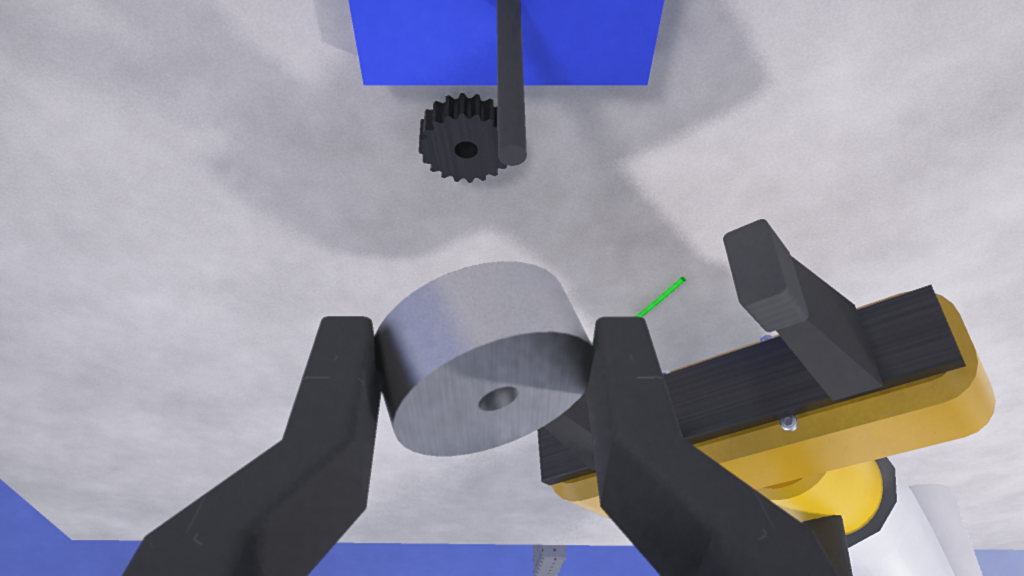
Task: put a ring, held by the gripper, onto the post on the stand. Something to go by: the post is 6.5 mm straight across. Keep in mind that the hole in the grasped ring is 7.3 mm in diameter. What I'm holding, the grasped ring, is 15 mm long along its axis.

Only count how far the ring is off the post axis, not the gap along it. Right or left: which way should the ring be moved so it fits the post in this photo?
right
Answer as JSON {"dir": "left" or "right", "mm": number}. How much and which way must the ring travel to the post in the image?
{"dir": "right", "mm": 8.7}
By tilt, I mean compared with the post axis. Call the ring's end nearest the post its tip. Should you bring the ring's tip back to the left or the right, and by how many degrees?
The right, 19°
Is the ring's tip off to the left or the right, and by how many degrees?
The left, 19°
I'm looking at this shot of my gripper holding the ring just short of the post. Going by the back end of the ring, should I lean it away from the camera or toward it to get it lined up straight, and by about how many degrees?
Away from the camera, 2°
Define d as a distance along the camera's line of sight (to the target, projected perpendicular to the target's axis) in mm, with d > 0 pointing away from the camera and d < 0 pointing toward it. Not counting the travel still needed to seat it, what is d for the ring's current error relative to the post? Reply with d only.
-5.1
